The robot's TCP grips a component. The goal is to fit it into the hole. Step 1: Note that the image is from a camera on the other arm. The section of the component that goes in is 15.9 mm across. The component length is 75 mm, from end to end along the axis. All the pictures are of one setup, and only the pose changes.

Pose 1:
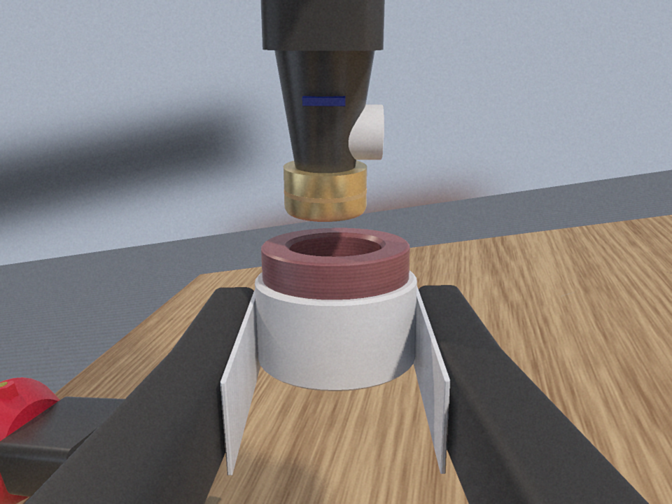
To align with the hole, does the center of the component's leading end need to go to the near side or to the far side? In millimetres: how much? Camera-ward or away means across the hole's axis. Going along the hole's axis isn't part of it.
0 mm
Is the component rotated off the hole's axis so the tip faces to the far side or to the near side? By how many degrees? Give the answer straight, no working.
Far side, 6°
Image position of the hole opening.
(335, 243)

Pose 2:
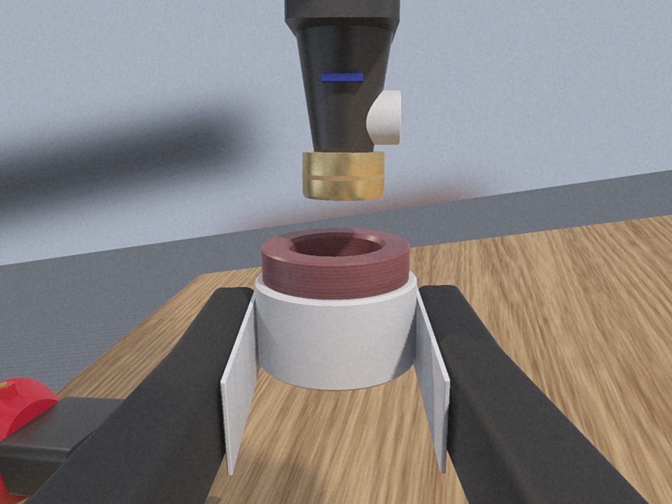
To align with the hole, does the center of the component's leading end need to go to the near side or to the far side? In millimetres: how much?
Near side, 1 mm
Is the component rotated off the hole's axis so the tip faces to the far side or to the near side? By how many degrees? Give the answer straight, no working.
Near side, 4°
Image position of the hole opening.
(335, 243)

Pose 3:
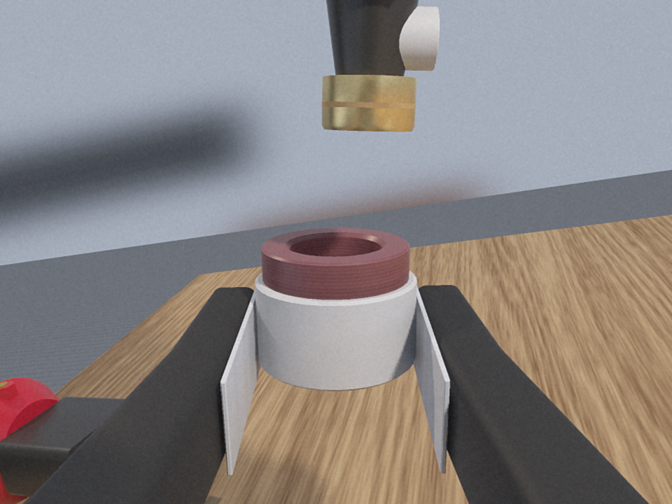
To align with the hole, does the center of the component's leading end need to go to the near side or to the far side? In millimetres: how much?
Far side, 10 mm
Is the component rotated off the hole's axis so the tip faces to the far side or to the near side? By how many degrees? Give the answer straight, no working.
Near side, 2°
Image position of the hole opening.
(335, 243)

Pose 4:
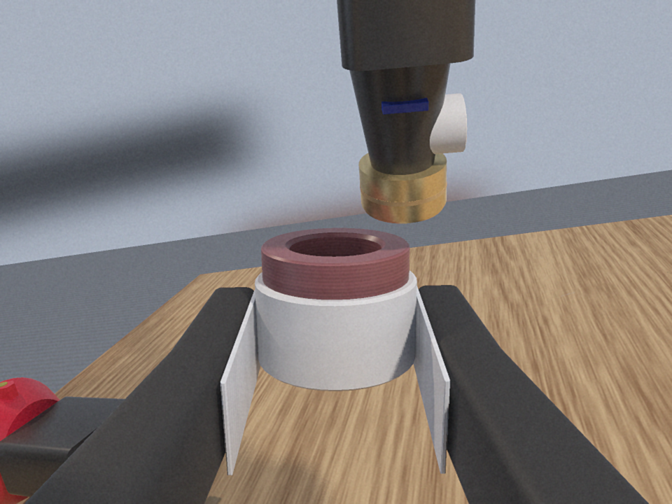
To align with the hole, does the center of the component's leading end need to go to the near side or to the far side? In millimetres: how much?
Far side, 2 mm
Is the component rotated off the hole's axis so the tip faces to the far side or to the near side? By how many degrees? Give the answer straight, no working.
Far side, 17°
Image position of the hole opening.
(335, 243)
